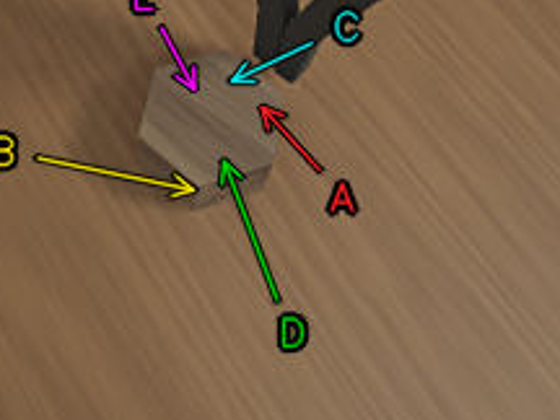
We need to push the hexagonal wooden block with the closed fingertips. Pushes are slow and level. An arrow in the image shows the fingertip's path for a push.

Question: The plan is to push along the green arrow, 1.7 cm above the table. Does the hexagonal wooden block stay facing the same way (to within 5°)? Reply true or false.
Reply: true
